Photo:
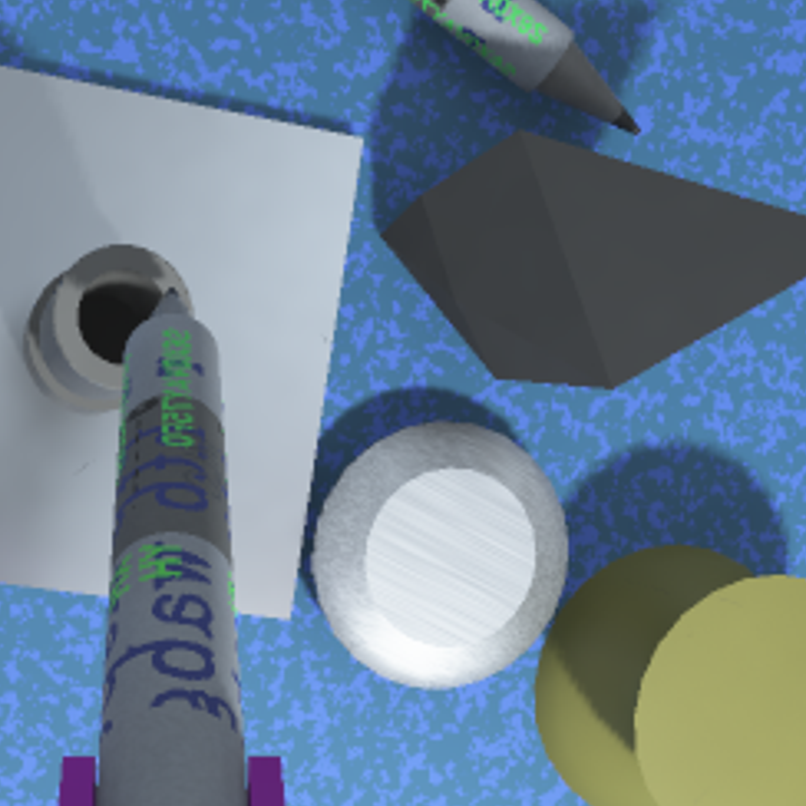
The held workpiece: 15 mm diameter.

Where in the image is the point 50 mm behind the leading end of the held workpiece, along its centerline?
[171, 431]
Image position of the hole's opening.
[123, 317]
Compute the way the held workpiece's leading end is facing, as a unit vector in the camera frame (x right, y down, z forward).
[0.00, -0.63, 0.78]
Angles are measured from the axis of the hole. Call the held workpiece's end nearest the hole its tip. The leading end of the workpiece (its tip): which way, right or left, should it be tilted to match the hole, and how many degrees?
Left, 8°
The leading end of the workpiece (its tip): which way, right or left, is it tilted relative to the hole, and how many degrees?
Right, 8°
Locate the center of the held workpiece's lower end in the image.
[171, 291]
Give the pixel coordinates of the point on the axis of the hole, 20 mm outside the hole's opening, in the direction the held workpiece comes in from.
[140, 303]
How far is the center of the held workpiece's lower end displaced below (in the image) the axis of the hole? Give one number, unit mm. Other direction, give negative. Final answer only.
-4.1
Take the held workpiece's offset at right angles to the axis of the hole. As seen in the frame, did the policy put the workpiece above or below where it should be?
Above
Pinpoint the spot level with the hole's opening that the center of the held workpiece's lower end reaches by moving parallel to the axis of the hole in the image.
[167, 294]
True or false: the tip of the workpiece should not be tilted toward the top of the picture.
True
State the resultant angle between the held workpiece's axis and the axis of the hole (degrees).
32°
